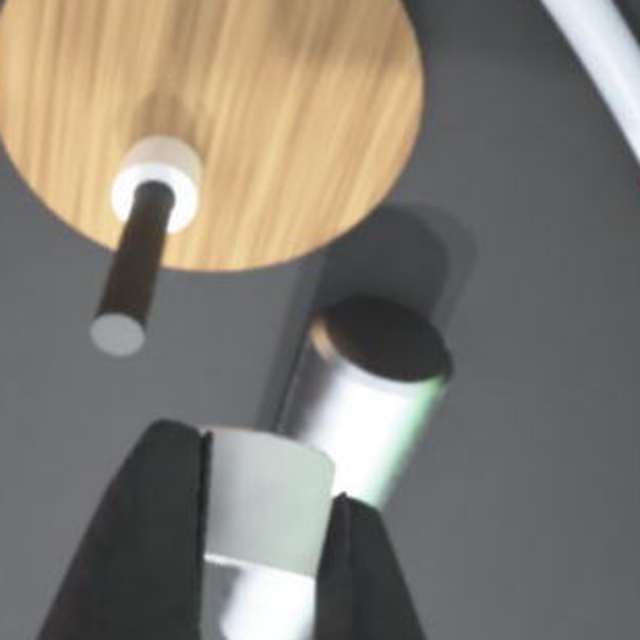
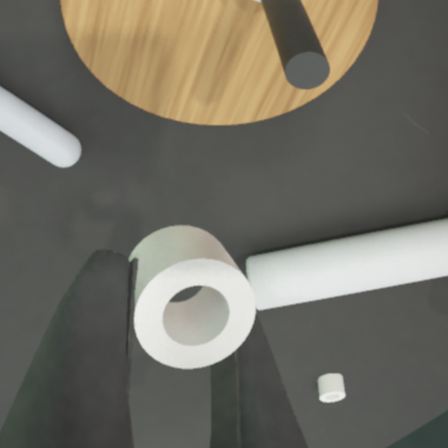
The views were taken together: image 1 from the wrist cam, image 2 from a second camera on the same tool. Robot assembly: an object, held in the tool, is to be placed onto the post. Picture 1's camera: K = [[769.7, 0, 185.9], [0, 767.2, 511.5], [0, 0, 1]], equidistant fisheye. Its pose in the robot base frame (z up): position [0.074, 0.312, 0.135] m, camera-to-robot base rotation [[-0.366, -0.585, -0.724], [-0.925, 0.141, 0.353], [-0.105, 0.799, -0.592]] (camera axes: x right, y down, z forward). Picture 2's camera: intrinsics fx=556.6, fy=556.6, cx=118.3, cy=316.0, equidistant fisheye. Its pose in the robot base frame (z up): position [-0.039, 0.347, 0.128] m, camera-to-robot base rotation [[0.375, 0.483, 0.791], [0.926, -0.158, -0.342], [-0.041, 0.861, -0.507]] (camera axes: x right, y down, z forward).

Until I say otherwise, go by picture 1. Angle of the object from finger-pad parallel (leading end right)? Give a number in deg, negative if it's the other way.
-5

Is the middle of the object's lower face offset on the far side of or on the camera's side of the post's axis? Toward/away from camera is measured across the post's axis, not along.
Camera's side

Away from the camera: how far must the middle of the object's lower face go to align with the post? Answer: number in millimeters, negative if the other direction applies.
16

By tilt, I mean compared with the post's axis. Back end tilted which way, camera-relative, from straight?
Away from the camera.

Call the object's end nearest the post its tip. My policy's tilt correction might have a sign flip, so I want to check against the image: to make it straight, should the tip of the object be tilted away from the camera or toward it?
The tip should be tilted away from the camera.

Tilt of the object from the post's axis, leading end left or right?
Right

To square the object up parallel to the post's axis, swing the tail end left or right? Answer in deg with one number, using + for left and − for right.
-4

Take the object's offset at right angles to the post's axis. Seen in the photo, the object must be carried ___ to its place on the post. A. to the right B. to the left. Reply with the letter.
B

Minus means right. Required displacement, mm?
19 mm
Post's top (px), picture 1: [117, 335]
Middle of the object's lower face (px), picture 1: [265, 448]
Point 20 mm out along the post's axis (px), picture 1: [90, 440]
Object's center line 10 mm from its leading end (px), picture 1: [243, 548]
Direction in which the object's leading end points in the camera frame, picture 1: [0.23, -0.97, 0.08]
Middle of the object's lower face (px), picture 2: [177, 275]
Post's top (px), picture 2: [307, 71]
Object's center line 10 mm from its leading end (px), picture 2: [193, 310]
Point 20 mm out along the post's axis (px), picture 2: [335, 155]
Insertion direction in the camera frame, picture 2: [0.04, -0.86, 0.51]
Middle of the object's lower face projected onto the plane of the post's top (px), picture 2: [172, 126]
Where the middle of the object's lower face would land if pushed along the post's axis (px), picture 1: [273, 264]

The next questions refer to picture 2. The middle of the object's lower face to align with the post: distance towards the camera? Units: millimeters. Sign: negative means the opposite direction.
7

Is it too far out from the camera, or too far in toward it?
Too far out from the camera, 7 mm.
